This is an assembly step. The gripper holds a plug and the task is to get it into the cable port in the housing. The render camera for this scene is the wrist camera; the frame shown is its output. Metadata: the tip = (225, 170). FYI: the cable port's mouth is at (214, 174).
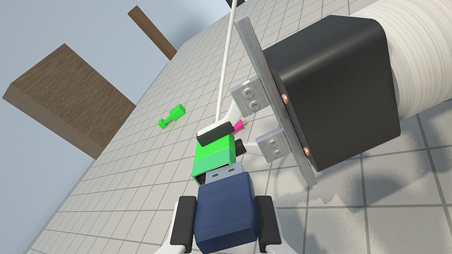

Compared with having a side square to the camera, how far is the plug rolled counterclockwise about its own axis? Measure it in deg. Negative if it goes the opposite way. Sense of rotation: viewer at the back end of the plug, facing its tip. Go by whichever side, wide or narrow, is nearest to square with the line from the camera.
+21.4
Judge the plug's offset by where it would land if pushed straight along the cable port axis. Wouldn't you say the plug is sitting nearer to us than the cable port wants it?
Yes
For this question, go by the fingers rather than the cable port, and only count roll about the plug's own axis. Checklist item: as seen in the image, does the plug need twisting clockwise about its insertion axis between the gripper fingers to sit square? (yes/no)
Yes
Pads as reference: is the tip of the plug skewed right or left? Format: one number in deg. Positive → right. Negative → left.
-0.4
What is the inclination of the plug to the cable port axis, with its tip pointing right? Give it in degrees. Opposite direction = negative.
+0.1
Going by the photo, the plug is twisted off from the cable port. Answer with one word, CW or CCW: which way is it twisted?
CW
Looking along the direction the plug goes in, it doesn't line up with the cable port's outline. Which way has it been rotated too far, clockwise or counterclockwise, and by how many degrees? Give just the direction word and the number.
clockwise 4.8
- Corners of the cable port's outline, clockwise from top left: (194, 176), (228, 163), (234, 172), (200, 185)
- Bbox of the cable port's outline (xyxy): [194, 163, 234, 185]
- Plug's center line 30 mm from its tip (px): (226, 220)
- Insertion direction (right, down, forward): [-0.01, -0.50, 0.86]
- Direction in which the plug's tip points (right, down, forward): [-0.01, -0.47, 0.88]
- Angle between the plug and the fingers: 3.2 degrees
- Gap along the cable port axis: 0 mm
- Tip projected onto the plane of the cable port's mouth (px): (225, 170)
